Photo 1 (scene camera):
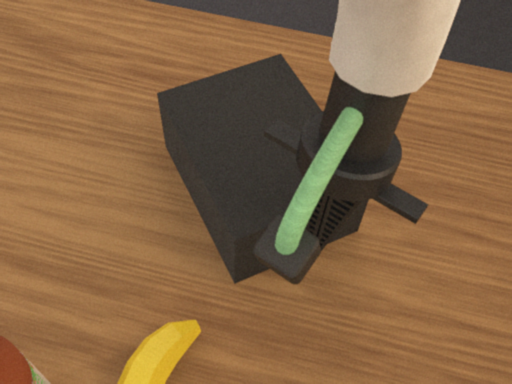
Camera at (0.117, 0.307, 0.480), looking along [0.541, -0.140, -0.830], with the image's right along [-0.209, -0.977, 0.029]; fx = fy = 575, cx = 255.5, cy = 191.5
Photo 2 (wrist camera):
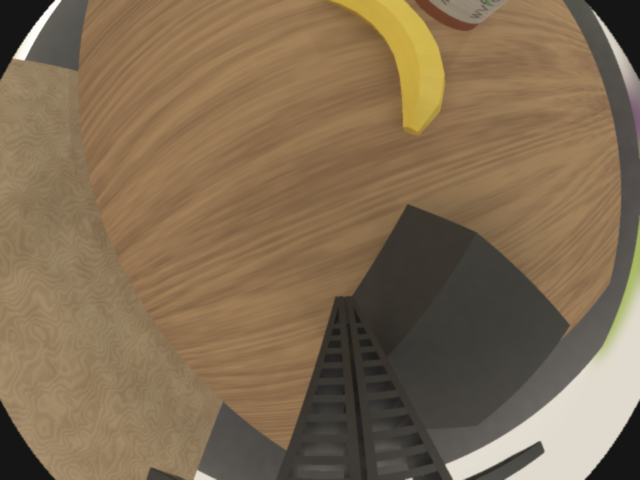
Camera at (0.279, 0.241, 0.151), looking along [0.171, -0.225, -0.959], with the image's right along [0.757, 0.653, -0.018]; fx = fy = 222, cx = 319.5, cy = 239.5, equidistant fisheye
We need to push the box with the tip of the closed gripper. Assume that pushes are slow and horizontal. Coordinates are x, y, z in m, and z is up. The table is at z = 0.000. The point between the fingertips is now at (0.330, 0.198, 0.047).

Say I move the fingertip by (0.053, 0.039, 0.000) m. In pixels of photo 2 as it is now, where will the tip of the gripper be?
(447, 304)

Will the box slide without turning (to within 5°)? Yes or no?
No
